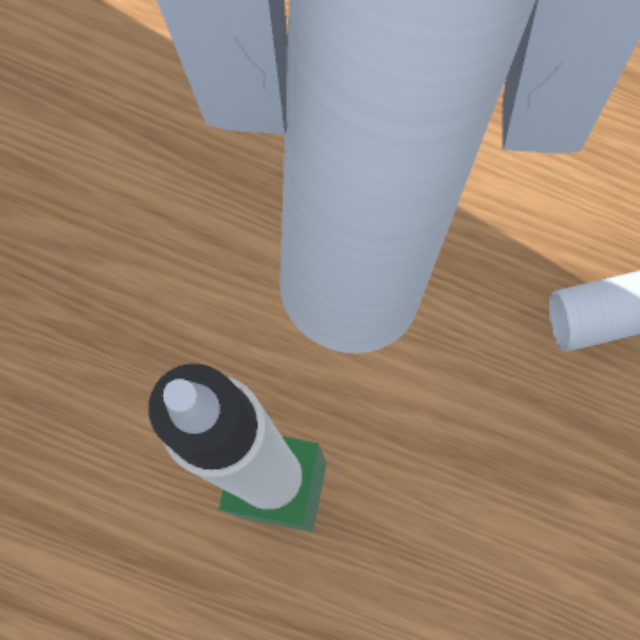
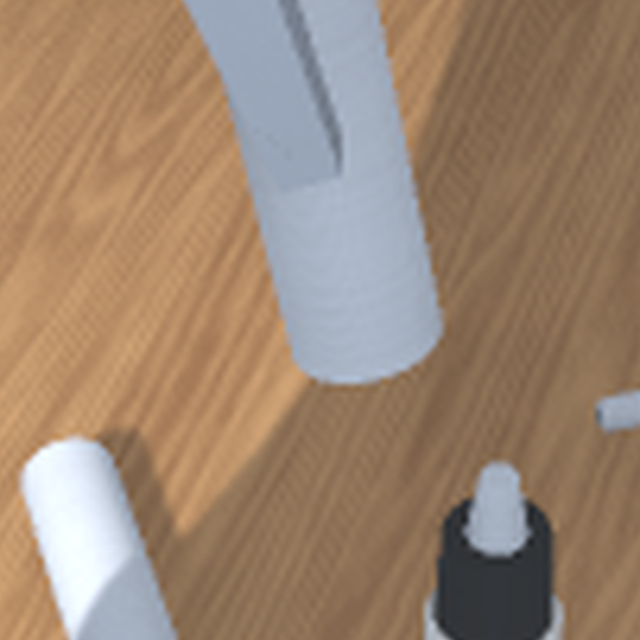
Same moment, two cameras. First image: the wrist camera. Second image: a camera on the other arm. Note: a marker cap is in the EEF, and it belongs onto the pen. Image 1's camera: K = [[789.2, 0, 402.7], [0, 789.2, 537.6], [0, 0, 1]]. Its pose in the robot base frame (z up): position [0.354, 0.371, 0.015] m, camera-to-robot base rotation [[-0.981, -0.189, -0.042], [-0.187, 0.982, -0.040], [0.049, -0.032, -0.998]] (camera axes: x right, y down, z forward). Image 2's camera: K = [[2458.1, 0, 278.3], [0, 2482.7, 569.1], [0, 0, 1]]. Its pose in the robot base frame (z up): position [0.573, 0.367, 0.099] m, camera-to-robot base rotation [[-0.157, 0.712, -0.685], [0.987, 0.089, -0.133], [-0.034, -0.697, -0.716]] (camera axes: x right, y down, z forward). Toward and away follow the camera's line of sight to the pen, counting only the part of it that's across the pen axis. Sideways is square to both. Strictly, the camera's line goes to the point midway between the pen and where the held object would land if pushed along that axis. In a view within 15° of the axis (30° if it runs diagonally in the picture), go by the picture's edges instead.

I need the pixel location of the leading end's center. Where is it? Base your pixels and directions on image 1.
(350, 289)

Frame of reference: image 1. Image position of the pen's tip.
(179, 395)

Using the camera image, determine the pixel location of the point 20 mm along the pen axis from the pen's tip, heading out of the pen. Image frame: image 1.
(132, 352)

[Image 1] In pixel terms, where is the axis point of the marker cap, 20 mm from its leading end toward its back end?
(371, 187)

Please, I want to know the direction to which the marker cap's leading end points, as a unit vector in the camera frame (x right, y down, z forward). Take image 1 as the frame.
[-0.17, 0.20, 0.96]

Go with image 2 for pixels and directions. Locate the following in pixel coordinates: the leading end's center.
(367, 339)

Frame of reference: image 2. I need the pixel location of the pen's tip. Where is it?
(499, 476)

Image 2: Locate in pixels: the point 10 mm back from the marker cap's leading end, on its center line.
(350, 265)

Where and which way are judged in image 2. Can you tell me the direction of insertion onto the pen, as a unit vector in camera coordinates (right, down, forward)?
[0.03, 0.70, 0.72]

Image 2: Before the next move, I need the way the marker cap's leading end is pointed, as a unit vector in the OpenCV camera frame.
[0.21, 0.76, 0.62]

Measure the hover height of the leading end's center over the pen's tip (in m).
0.002

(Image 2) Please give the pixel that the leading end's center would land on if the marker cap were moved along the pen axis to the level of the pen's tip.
(367, 351)

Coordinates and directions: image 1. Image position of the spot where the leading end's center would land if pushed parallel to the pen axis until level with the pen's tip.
(350, 294)

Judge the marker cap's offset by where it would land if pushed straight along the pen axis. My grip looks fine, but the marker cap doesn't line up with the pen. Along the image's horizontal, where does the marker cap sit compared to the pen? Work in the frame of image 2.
To the left of it.

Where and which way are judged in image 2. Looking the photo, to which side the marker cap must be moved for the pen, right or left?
Right

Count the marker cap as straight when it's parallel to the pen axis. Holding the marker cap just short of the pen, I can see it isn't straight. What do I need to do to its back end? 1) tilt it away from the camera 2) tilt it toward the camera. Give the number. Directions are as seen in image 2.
2

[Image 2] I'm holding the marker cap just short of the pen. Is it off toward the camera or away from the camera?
It's off away from the camera.
